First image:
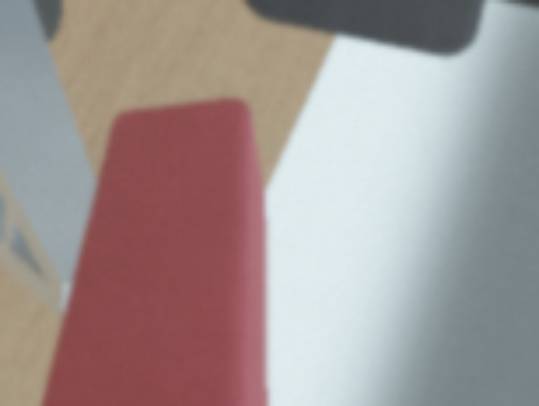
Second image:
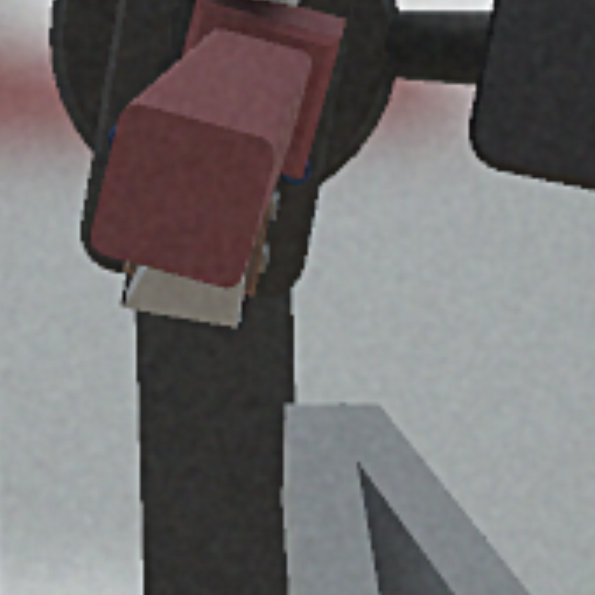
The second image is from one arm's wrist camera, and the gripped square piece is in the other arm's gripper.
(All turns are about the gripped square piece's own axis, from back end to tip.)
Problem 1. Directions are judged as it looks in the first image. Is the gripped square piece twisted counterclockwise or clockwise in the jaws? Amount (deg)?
counterclockwise, 5°
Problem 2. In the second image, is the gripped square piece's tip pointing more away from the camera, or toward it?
toward
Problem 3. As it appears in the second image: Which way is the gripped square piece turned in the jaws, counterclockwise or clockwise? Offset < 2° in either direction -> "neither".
clockwise
